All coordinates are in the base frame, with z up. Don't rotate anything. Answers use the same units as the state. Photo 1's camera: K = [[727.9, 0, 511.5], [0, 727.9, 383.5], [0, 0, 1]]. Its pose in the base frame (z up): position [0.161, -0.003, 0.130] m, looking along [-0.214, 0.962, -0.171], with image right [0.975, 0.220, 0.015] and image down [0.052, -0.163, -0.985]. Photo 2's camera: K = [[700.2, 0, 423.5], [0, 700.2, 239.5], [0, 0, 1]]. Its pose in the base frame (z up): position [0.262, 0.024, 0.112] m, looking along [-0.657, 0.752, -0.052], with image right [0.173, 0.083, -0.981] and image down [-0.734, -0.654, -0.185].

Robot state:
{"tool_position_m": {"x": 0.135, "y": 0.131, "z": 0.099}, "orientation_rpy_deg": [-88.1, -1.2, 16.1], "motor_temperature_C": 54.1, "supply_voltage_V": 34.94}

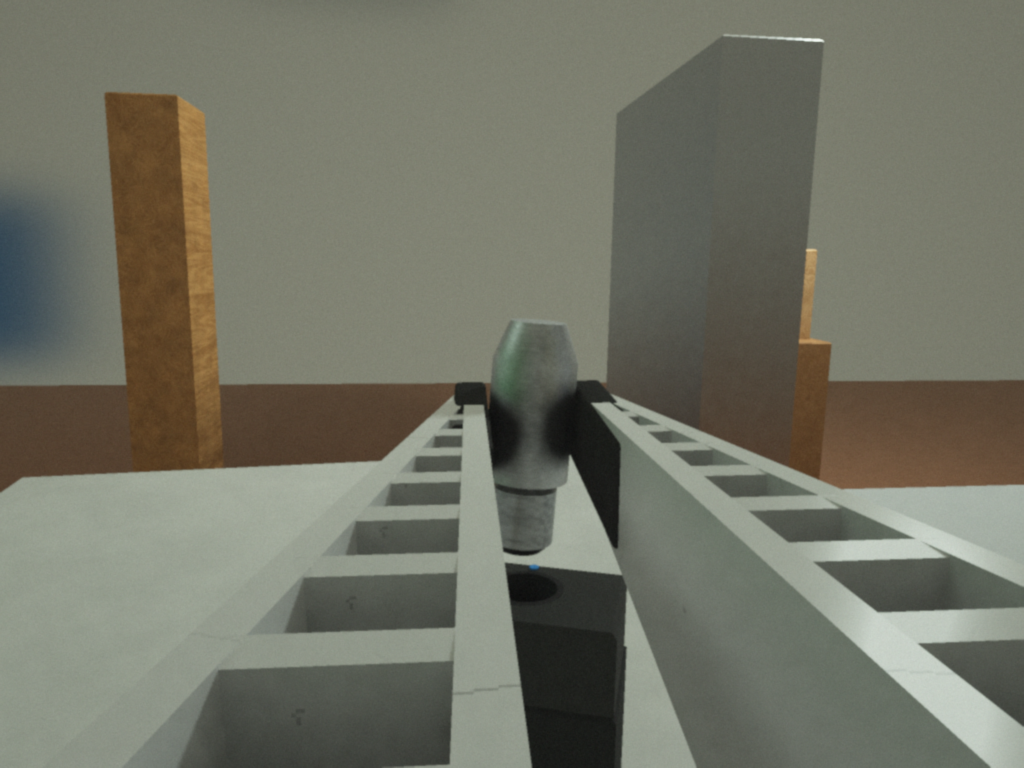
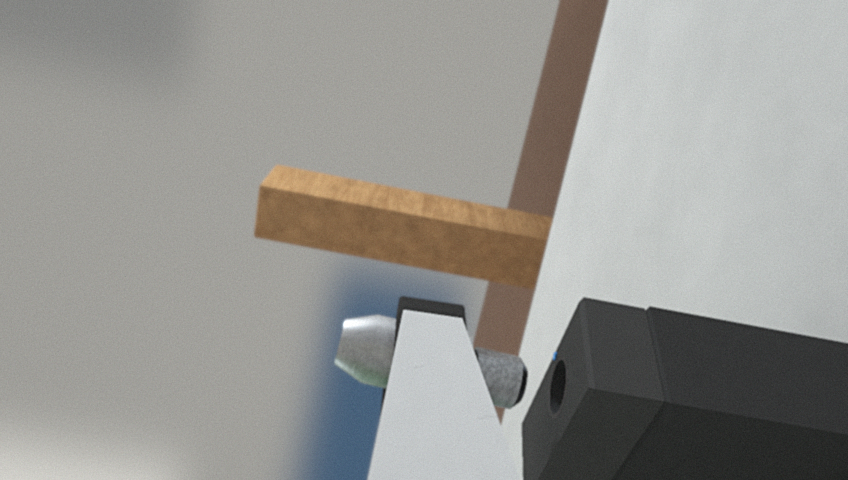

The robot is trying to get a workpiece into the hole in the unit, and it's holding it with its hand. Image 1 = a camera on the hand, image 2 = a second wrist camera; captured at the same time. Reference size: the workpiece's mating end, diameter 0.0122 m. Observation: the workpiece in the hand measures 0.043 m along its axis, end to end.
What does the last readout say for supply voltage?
34.94 V

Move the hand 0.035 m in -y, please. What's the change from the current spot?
{"x": 0.000, "y": -0.035, "z": 0.000}
